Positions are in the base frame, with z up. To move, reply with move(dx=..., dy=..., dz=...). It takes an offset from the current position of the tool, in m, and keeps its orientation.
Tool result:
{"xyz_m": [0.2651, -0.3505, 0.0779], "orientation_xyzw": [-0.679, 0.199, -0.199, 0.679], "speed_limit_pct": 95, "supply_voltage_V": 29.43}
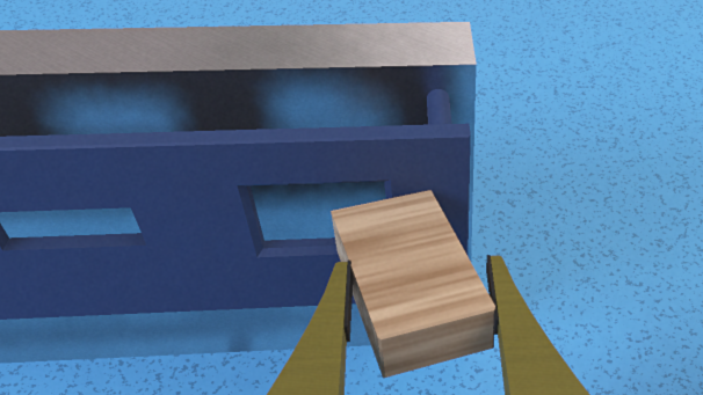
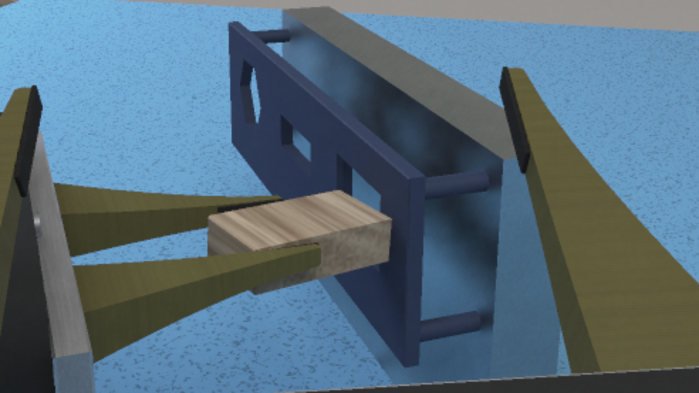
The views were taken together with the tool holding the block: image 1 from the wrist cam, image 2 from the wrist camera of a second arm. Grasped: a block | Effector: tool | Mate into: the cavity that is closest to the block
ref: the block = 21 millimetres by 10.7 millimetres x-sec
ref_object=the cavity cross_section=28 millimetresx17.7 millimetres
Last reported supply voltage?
29.43 V
